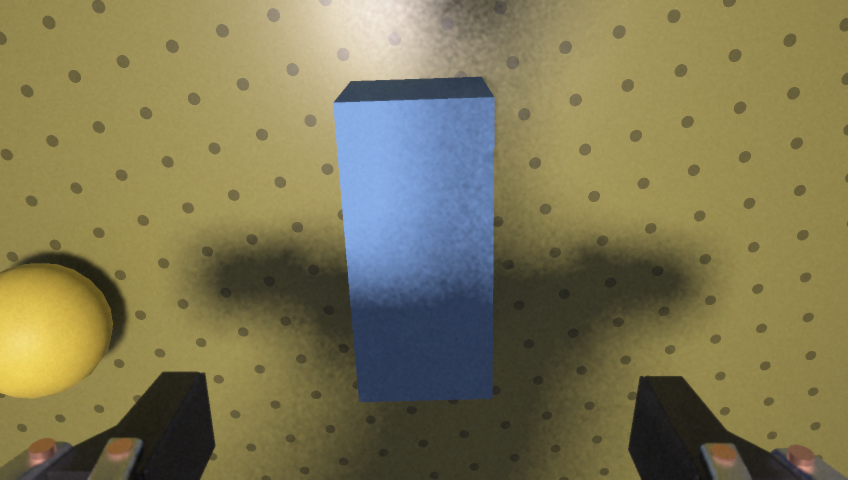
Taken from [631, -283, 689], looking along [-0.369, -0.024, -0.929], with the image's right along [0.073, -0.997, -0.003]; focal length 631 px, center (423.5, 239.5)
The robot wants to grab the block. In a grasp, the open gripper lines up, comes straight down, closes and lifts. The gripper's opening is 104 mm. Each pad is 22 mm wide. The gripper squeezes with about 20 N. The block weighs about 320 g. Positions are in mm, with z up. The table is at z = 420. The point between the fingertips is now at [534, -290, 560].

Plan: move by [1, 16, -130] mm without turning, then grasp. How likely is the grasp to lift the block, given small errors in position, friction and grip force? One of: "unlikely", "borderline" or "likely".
likely
